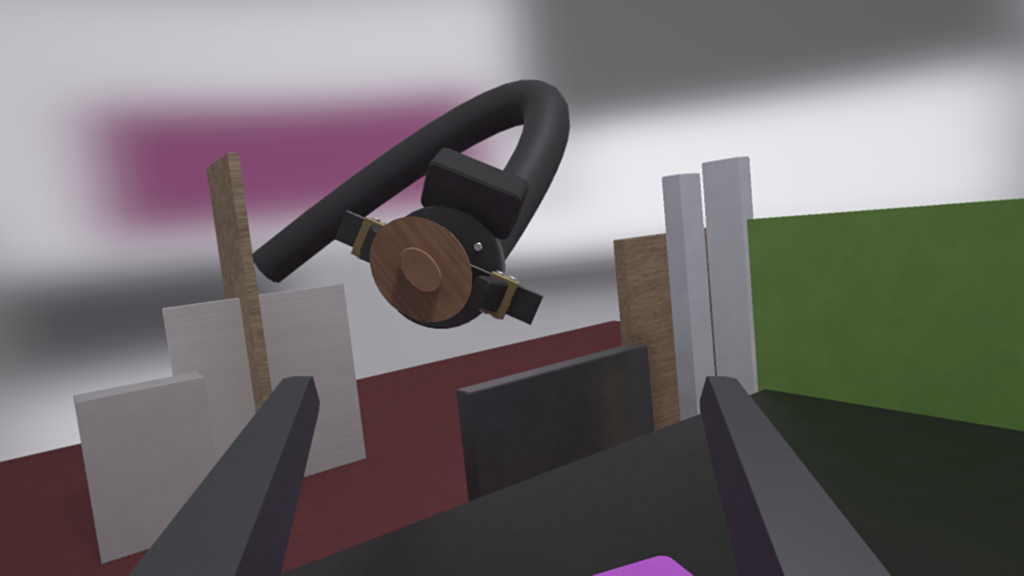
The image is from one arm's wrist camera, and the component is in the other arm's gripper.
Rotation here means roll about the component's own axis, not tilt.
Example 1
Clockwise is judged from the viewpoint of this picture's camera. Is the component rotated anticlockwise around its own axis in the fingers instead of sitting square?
no
